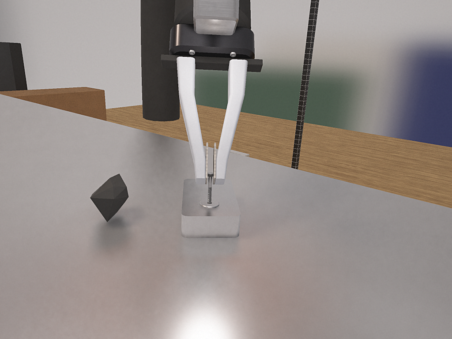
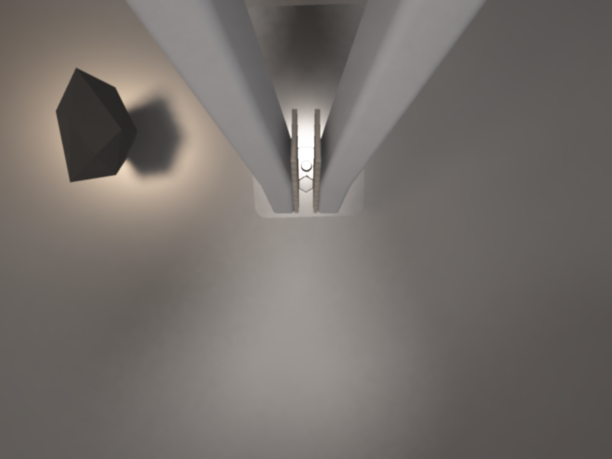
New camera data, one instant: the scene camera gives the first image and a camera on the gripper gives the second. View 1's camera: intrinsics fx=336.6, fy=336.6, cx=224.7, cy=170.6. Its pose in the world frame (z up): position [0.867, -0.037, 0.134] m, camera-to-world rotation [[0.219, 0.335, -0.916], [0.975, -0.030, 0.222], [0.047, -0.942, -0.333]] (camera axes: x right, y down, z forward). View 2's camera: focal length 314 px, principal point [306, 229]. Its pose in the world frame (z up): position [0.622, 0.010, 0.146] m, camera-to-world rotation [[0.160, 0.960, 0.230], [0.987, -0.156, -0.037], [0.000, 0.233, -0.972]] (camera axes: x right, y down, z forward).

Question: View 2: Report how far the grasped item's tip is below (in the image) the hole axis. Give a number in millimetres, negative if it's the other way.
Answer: 4.6
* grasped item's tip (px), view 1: [209, 202]
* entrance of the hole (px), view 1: [209, 202]
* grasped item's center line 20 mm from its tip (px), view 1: [210, 178]
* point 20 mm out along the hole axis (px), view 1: [210, 179]
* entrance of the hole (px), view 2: [306, 166]
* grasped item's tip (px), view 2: [305, 178]
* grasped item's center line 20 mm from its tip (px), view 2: [305, 183]
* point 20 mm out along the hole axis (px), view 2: [306, 168]
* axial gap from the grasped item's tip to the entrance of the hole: 2.4 mm
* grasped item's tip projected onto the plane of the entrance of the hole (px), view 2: [305, 178]
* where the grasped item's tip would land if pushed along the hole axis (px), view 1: [209, 204]
